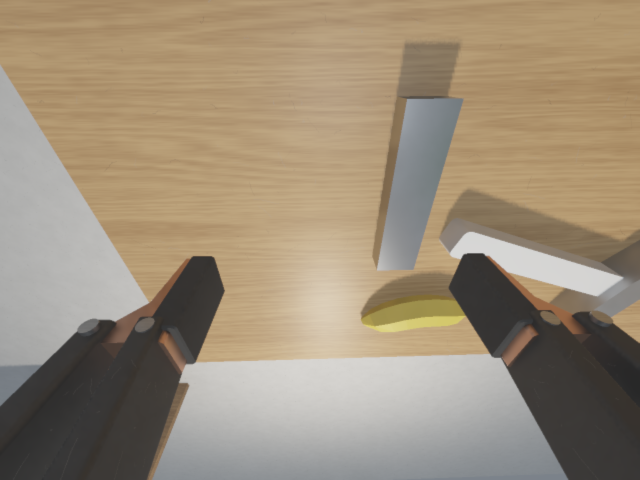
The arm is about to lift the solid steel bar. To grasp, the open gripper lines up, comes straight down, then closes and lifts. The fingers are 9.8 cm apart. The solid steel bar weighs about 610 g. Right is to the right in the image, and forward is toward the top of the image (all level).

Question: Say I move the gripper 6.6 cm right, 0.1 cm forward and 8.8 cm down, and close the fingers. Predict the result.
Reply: It's held firmly, and lifts cleanly.
